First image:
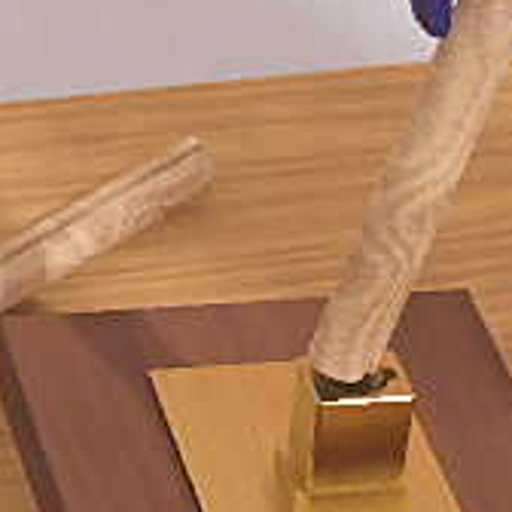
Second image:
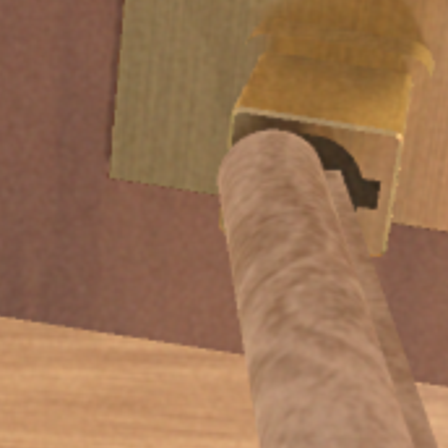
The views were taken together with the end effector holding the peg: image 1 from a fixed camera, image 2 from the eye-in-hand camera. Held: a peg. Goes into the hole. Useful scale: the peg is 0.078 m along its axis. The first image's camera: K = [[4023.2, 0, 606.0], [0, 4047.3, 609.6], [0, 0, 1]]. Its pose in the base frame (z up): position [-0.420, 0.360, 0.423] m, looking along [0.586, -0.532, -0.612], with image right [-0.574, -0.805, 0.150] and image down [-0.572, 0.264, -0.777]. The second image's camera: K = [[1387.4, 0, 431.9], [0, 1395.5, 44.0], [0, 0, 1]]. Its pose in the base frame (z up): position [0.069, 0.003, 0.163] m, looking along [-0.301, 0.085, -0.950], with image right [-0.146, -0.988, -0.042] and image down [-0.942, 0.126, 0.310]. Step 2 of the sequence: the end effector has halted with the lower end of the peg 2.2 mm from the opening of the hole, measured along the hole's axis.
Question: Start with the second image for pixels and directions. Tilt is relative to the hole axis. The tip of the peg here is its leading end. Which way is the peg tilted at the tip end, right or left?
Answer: Left
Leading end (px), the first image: x=335, y=363
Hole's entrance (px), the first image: x=356, y=376
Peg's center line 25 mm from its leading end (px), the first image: x=389, y=238
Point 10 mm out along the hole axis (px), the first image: x=363, y=326
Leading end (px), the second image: x=270, y=178
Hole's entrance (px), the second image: x=309, y=184
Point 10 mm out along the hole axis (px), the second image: x=295, y=229
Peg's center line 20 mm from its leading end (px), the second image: x=295, y=280
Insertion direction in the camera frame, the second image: [0.04, -0.31, 0.95]
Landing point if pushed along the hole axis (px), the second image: x=273, y=169
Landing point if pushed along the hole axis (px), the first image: x=334, y=373
